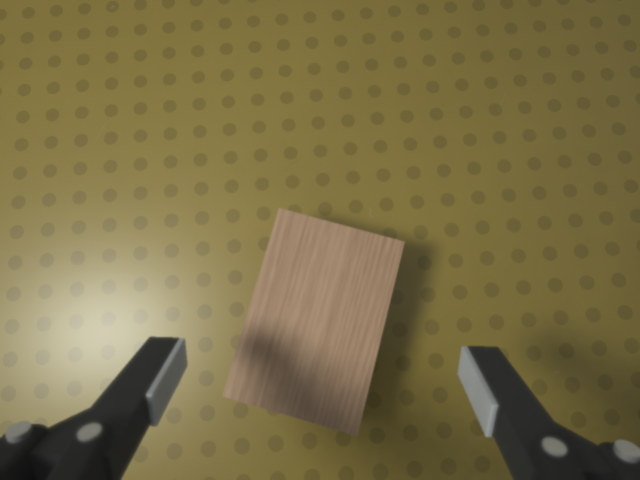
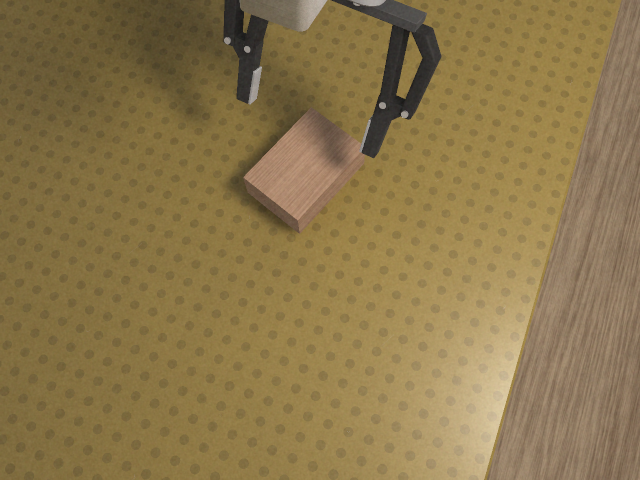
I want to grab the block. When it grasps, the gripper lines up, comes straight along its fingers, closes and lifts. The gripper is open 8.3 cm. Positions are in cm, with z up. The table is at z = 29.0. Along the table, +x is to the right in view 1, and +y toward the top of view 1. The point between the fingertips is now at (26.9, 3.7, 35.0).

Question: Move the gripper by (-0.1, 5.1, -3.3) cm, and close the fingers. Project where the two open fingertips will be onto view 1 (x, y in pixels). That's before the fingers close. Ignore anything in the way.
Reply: (216, 214) and (422, 219)

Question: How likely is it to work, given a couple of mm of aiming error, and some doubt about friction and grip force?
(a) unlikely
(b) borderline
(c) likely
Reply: a

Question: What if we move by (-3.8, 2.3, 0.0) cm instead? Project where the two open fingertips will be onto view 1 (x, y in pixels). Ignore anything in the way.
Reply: (72, 275) and (334, 282)
